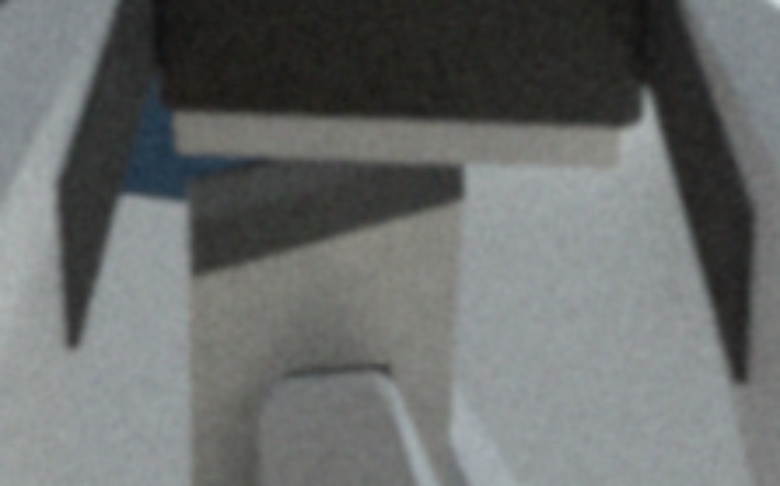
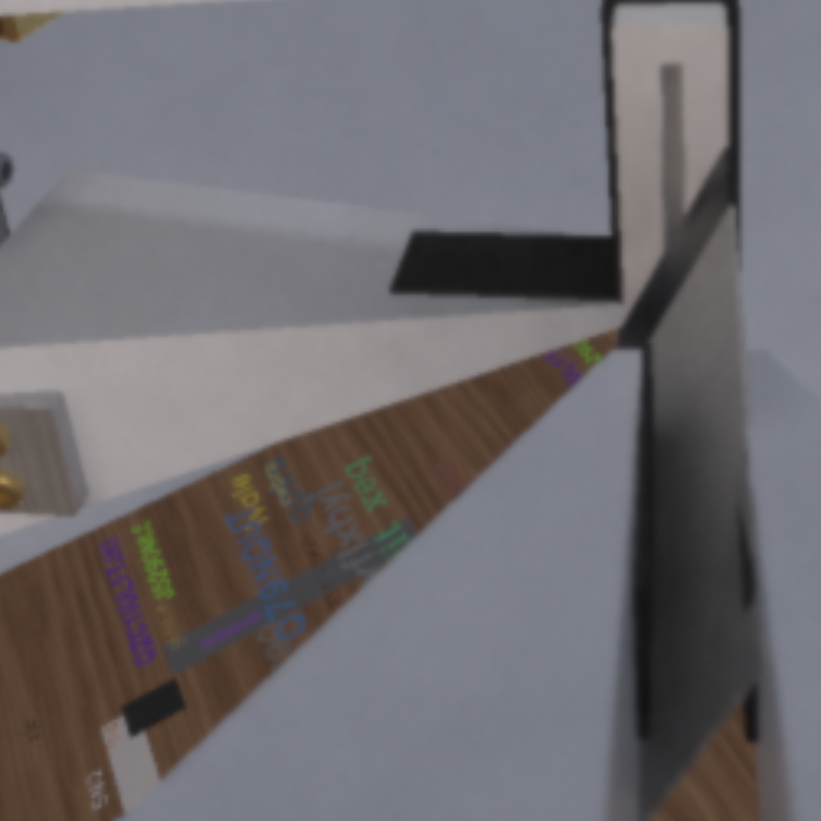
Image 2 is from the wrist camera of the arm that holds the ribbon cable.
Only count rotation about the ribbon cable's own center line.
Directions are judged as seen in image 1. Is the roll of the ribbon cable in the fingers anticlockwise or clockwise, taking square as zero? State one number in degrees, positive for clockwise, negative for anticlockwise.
-26
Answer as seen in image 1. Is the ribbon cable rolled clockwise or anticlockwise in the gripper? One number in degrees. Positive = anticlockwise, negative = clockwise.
26
